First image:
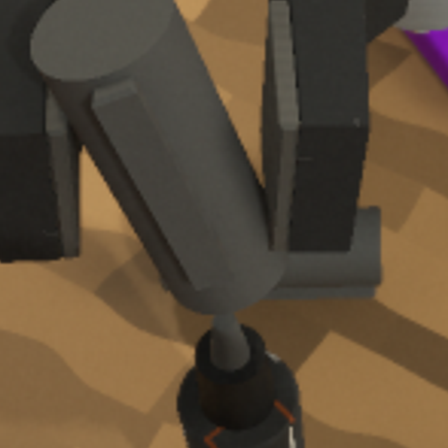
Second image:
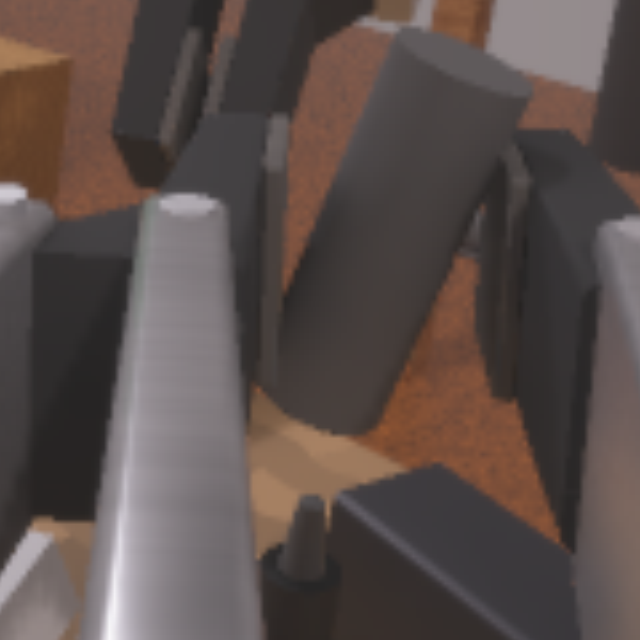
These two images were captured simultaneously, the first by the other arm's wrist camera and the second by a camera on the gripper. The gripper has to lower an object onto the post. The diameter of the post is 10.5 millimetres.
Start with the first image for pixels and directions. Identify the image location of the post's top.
(224, 321)
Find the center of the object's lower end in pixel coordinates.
(227, 264)
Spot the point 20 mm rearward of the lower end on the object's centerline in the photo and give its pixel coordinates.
(171, 157)
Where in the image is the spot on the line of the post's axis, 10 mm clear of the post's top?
(217, 278)
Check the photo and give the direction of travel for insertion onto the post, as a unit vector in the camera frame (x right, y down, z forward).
[0.04, 0.41, 0.91]
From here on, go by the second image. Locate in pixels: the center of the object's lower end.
(316, 392)
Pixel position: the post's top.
(312, 501)
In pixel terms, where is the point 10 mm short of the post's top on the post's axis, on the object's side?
(326, 419)
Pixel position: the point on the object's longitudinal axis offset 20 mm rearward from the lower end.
(385, 237)
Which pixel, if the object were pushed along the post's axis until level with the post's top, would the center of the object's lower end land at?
(298, 499)
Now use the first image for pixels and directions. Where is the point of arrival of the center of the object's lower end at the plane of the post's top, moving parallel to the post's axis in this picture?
(236, 320)
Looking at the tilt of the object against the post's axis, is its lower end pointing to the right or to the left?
Right
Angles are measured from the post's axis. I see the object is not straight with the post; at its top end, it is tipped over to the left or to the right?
It is tipped to the left.
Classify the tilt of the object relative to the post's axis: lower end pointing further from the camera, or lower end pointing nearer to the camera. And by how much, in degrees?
6° nearer
